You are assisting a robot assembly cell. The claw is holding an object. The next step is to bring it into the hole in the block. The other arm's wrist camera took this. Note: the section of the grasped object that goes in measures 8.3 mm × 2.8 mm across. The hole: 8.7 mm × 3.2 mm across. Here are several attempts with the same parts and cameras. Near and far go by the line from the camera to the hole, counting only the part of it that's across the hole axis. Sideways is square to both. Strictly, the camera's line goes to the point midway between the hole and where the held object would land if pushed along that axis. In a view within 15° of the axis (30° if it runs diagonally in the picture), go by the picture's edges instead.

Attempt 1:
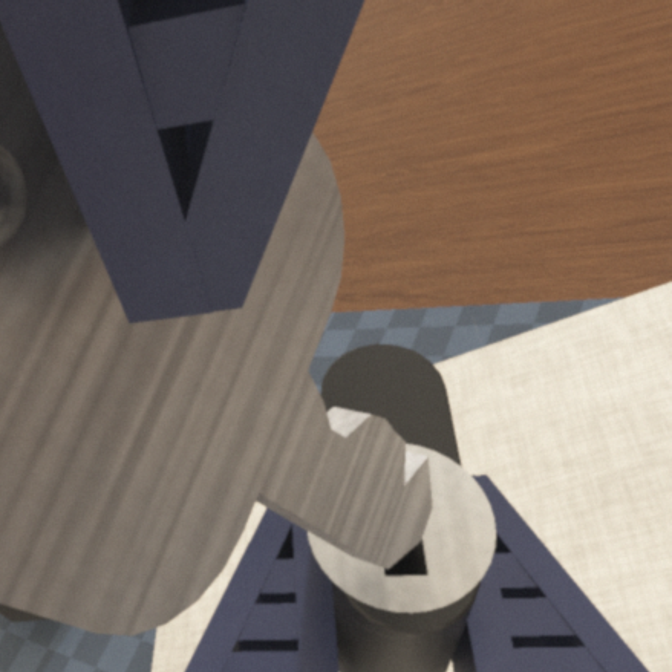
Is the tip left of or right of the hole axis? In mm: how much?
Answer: right, 0.7 mm
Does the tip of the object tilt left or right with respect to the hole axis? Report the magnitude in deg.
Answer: right, 27 deg
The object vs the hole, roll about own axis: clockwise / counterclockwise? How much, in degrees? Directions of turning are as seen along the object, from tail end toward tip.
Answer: clockwise, 30 deg
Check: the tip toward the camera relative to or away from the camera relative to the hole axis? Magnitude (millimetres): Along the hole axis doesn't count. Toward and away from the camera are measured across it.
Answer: toward, 2.3 mm
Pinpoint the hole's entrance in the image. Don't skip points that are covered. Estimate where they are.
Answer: (399, 522)

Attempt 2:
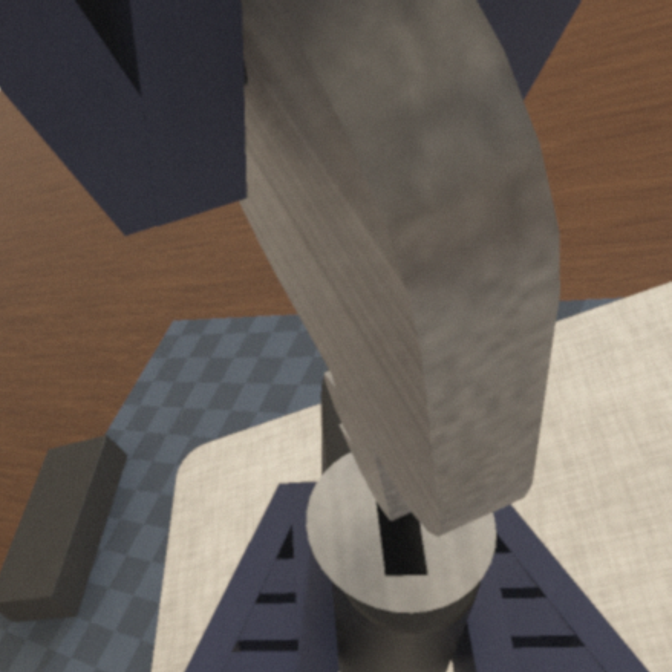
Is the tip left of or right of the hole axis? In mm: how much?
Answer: left, 1.4 mm
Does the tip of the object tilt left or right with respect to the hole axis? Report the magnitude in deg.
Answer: right, 7 deg
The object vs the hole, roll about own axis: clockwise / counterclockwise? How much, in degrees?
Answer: counterclockwise, 20 deg
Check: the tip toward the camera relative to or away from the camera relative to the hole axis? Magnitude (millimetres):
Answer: away, 0.4 mm
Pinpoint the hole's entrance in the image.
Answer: (399, 522)

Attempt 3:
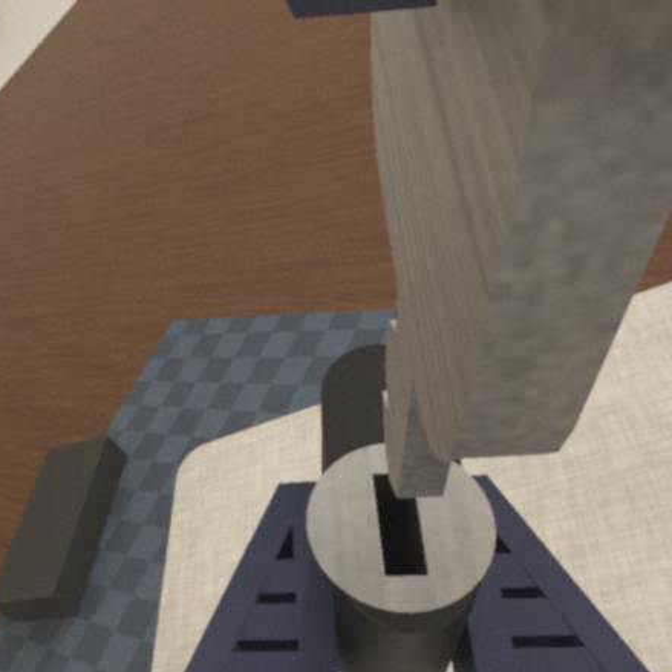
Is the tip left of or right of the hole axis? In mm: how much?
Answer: left, 0.1 mm
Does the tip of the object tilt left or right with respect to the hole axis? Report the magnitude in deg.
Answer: 0 deg
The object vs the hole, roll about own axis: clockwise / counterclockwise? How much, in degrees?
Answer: 0 deg
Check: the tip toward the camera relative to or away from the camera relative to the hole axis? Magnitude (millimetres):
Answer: toward, 0.2 mm
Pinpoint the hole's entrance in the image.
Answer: (399, 522)

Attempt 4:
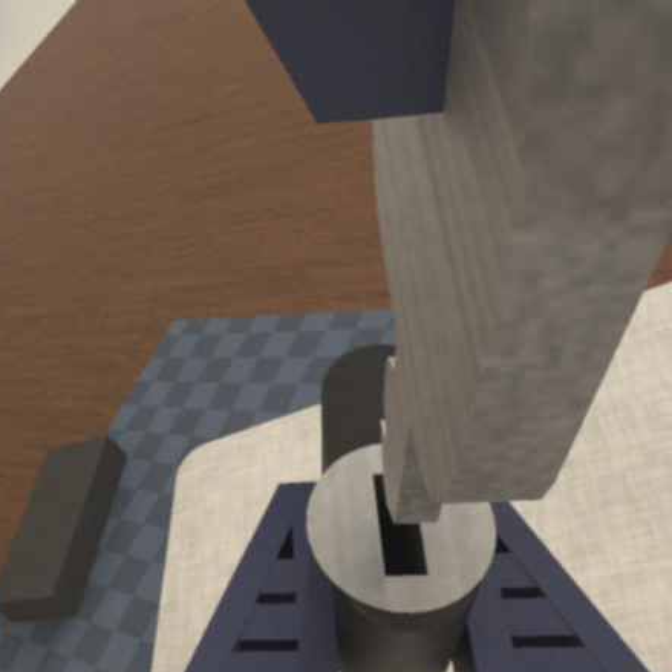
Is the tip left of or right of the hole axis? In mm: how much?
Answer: 0.0 mm
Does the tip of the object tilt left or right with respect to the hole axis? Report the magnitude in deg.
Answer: 0 deg
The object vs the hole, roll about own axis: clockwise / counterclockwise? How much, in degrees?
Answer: 0 deg
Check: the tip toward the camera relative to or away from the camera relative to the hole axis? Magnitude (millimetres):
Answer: 0.0 mm
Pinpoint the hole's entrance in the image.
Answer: (399, 522)

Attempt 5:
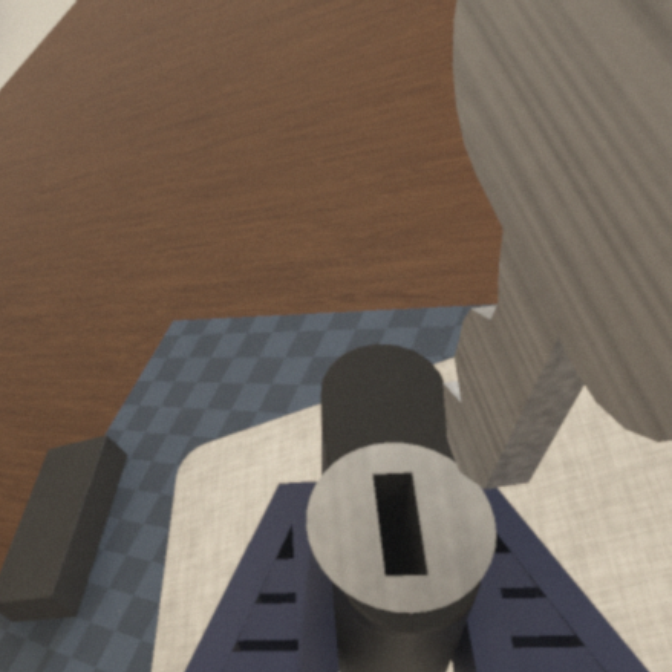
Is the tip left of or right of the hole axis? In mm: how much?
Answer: right, 4.0 mm
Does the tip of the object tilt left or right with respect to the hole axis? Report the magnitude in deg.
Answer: left, 4 deg
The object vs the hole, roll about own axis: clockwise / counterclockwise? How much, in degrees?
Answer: counterclockwise, 9 deg
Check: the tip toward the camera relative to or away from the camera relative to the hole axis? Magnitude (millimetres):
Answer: away, 1.6 mm
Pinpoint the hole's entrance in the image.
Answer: (399, 522)

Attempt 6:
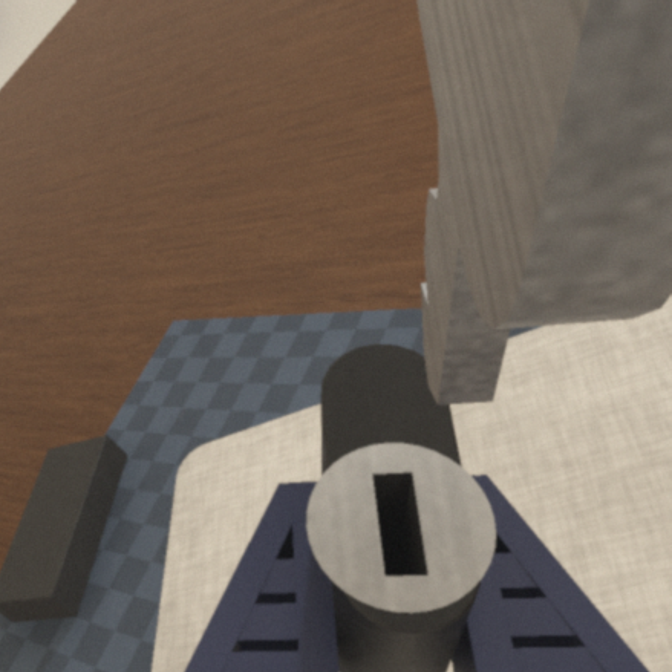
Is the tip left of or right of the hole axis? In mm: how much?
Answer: right, 1.5 mm
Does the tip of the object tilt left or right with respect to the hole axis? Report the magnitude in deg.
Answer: right, 2 deg
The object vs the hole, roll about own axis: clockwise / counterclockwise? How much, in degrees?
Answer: clockwise, 1 deg
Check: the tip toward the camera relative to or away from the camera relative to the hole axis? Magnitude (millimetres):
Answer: away, 0.9 mm
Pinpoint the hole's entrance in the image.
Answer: (399, 522)

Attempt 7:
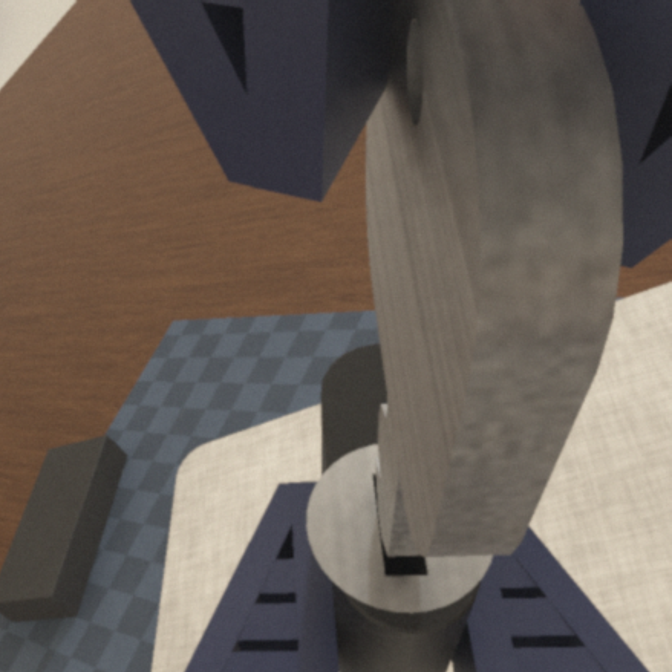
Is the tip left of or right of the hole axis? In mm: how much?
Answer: left, 0.1 mm
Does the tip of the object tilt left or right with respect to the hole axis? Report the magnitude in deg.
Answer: 0 deg
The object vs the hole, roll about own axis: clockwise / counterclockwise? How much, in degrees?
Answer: 0 deg
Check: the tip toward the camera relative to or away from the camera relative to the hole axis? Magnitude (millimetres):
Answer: away, 0.1 mm
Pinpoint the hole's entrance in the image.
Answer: (399, 522)
